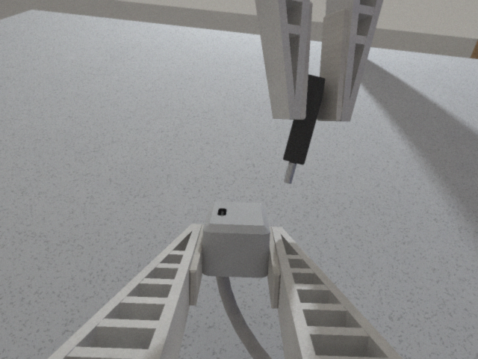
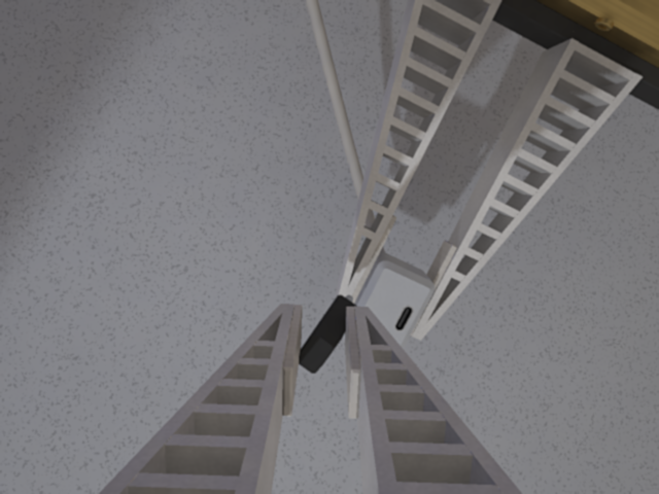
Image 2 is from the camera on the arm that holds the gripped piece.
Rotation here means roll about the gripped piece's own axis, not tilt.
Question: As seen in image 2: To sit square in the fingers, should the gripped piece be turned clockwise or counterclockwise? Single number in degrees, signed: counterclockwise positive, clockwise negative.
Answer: 30.2

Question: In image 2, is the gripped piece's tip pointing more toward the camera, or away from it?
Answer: away
